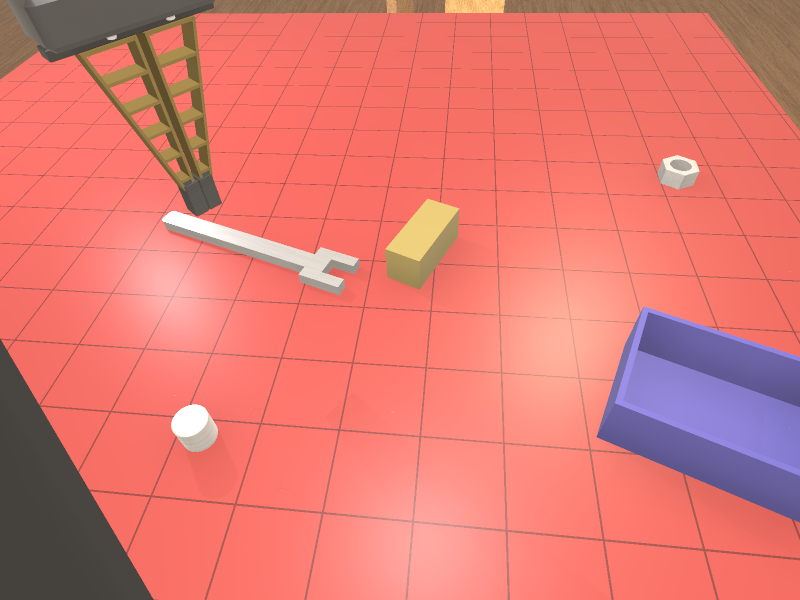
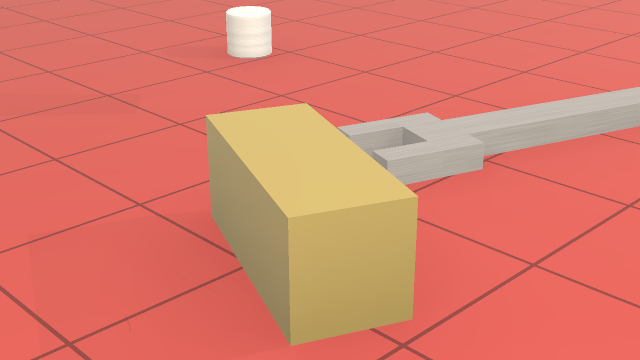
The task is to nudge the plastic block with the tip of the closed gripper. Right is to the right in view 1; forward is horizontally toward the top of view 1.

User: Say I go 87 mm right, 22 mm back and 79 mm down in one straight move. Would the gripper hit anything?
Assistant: No
